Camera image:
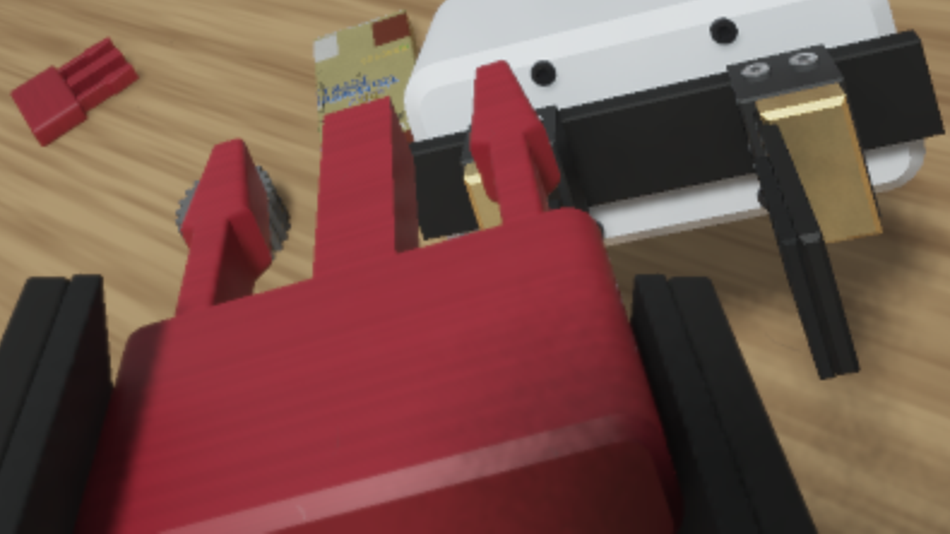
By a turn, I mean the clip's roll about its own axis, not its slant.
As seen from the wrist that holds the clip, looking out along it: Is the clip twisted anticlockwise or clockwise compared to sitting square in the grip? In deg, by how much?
Anticlockwise, 19°
